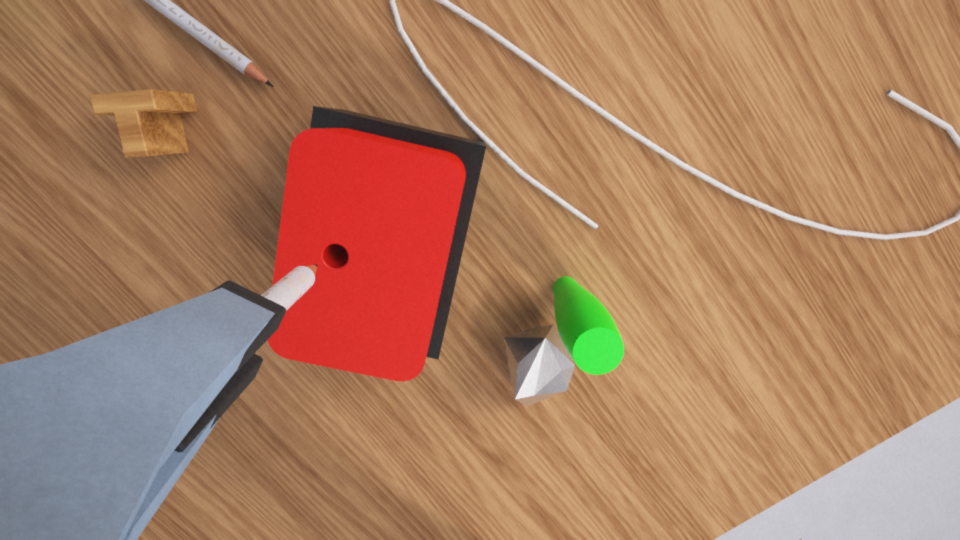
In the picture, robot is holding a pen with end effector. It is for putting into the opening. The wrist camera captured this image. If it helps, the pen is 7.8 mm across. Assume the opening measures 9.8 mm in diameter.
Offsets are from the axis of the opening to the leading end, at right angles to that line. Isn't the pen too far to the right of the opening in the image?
No
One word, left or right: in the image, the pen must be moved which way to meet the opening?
right
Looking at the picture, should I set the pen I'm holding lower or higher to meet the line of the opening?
lower
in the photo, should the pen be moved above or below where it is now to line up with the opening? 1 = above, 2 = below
2
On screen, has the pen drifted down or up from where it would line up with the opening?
Up
